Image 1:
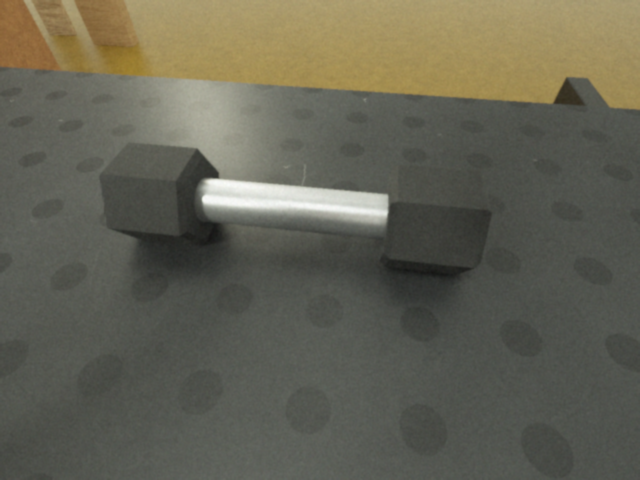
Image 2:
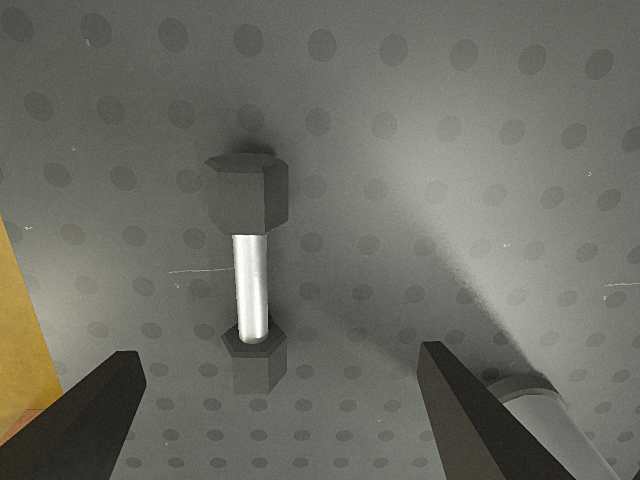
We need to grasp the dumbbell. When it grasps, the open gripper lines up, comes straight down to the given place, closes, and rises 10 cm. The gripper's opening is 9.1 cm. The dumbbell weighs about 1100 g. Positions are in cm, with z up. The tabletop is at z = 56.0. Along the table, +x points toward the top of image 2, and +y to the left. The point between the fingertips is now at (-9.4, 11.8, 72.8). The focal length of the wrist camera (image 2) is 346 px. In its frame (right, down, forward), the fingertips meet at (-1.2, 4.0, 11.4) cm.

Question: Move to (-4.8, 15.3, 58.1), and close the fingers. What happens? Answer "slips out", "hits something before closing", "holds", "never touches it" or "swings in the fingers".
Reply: slips out

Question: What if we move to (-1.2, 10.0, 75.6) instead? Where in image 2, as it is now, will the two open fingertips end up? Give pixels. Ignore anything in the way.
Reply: (65, 105) and (630, 100)

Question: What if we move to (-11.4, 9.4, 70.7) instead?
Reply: (233, 362) and (452, 355)
